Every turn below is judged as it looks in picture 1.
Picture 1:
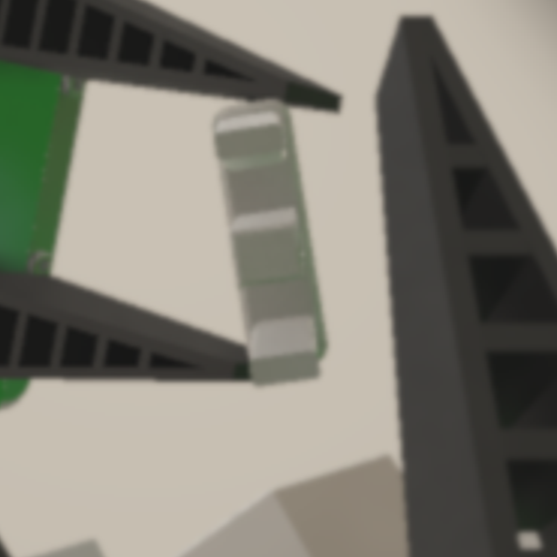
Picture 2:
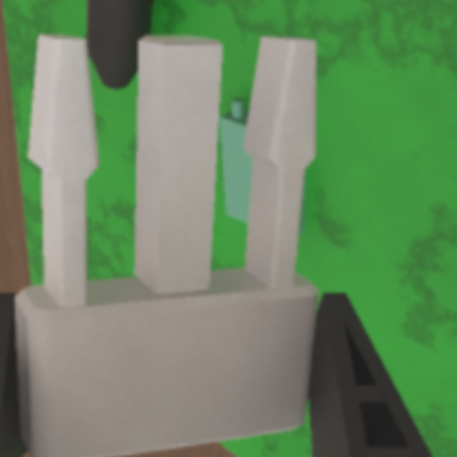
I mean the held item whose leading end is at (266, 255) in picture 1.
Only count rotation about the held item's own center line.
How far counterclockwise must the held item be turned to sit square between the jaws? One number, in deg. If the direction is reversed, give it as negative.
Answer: -19
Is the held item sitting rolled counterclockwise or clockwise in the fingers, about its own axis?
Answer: Counterclockwise
